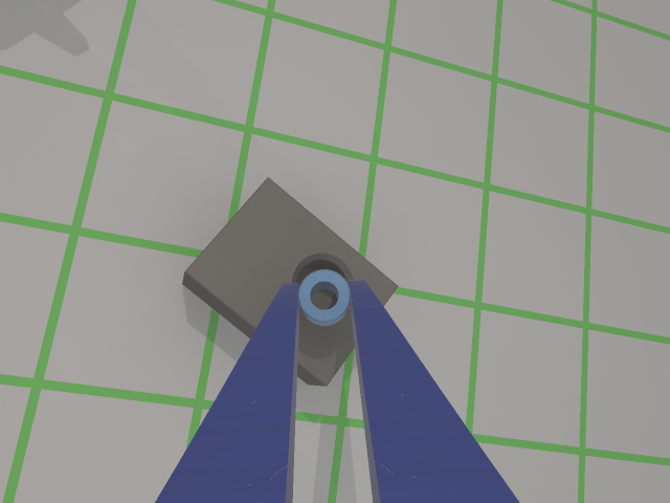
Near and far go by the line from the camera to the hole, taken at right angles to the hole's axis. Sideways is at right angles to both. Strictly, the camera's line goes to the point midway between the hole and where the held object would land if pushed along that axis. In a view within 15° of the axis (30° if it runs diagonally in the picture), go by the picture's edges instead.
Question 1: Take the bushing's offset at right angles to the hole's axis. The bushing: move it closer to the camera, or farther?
Farther
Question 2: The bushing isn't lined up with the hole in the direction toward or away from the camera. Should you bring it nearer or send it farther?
Farther
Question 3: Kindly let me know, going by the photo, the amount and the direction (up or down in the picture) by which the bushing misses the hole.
Down, 4.4 mm
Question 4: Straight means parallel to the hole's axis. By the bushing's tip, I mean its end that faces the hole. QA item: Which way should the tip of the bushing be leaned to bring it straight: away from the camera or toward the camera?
The tip should be leaned 14° toward the camera.
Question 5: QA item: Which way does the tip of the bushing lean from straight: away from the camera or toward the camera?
The tip leans 14° away from the camera.
